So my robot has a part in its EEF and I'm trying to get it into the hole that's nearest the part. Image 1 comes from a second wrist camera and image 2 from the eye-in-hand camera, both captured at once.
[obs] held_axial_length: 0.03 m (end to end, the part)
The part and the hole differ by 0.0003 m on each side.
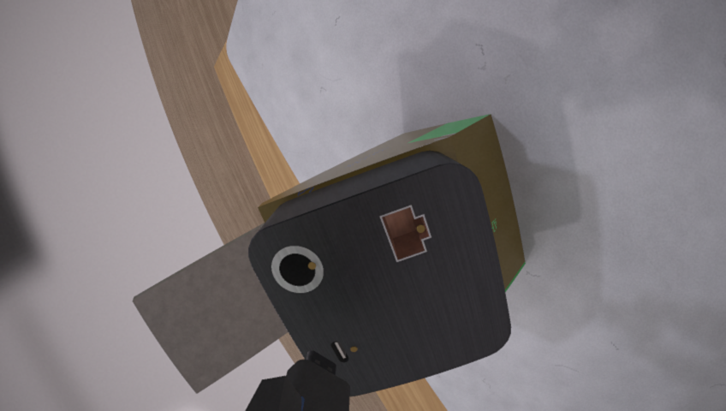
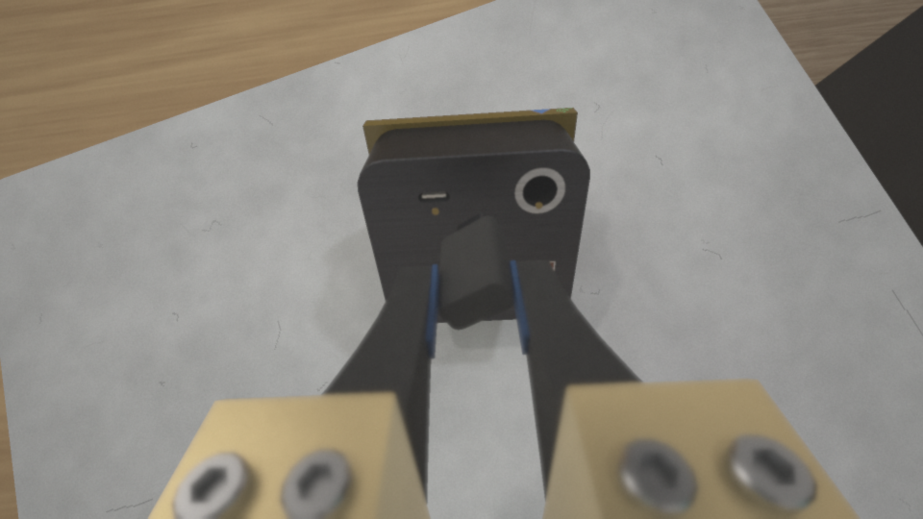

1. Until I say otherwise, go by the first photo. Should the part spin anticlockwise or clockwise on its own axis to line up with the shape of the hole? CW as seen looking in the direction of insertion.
Clockwise
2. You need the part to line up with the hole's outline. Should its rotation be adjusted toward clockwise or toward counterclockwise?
It should be adjusted toward clockwise.
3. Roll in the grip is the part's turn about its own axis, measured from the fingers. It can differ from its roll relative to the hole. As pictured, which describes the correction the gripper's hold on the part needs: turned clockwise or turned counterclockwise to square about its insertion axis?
It needs to be turned clockwise.
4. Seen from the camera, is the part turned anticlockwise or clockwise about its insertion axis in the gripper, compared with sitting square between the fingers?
Anticlockwise
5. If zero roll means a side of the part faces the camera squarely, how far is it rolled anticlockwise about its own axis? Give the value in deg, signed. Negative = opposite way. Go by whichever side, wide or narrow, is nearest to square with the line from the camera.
-30
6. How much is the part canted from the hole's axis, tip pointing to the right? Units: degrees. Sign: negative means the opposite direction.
0
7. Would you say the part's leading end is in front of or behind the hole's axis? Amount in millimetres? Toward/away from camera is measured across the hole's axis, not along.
9 mm in front
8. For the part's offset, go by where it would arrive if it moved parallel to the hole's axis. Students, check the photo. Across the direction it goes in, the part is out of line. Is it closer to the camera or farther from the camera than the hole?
Closer
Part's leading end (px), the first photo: (322, 359)
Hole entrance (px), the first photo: (340, 352)
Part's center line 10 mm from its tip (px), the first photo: (317, 387)
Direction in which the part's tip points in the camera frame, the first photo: [0.00, -0.26, 0.96]
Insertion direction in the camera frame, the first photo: [0.00, -0.26, 0.96]
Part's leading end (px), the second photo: (471, 222)
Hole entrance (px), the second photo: (433, 197)
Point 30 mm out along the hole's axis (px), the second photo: (426, 262)
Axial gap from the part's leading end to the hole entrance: 14 mm
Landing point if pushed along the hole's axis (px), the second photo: (470, 196)
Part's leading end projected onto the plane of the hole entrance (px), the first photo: (327, 326)
